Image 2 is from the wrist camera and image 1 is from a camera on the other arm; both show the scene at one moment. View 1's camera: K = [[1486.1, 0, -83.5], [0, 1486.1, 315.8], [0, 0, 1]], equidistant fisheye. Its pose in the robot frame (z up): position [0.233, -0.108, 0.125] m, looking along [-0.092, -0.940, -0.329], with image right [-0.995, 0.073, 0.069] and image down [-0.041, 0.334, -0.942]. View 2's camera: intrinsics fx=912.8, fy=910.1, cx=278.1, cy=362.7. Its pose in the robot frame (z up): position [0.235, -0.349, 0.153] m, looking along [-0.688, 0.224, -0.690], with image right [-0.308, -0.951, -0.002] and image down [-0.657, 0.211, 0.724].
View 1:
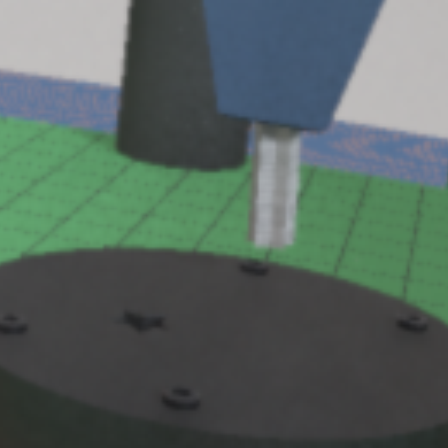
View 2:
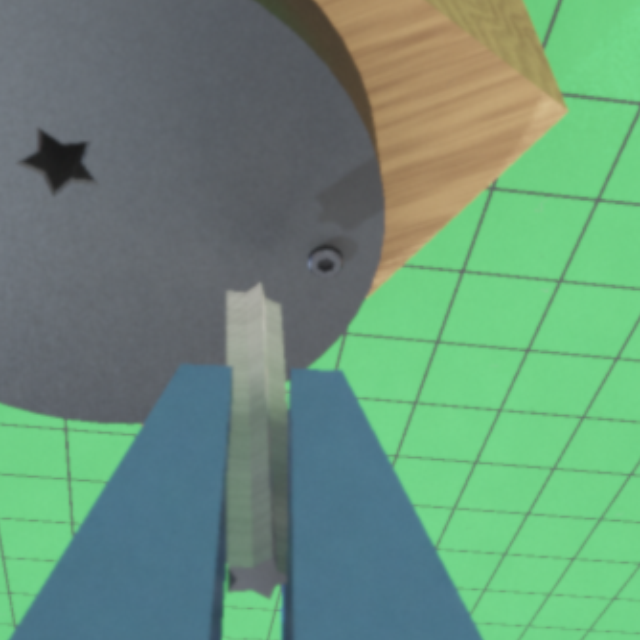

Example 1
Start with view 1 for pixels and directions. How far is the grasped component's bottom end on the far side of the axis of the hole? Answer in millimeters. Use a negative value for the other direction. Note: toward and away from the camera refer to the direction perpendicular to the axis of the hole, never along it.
23

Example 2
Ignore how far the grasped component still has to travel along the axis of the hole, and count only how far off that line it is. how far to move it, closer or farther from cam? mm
closer, 23 mm

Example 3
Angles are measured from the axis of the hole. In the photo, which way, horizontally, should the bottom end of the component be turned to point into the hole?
Left

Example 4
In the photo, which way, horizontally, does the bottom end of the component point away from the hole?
Right

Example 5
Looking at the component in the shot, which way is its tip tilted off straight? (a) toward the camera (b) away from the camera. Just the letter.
a

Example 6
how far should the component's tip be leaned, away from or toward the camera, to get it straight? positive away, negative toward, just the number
+2°

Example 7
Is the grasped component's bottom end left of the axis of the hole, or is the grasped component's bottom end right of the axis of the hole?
Right

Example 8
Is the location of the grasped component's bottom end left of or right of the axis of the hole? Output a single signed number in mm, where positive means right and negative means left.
17

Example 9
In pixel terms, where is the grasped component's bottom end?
x=269, y=243

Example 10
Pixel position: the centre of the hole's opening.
x=142, y=320

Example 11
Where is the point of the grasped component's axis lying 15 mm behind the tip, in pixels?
x=276, y=148

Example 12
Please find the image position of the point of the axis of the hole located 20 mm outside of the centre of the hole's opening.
x=159, y=185

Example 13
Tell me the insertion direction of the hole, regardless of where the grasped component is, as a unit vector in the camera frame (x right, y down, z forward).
[-0.07, 0.94, 0.33]

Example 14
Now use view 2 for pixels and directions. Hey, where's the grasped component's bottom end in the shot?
x=251, y=305

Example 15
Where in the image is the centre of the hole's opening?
x=59, y=163

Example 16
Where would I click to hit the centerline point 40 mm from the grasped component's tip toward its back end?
x=258, y=555

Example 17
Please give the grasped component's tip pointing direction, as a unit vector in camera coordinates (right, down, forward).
[-0.04, -0.67, 0.74]

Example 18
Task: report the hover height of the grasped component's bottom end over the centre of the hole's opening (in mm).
8 mm

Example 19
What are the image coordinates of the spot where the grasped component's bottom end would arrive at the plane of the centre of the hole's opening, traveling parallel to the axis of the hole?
x=252, y=267

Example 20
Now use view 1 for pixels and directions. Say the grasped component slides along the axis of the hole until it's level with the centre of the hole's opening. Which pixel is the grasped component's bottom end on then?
x=263, y=289

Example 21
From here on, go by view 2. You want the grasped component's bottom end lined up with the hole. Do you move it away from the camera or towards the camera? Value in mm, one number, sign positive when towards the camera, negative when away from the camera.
12

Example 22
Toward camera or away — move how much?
12 mm toward the camera.

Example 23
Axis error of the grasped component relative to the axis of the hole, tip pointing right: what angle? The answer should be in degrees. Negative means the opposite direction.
-2

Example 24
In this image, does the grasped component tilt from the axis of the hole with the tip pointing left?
Yes
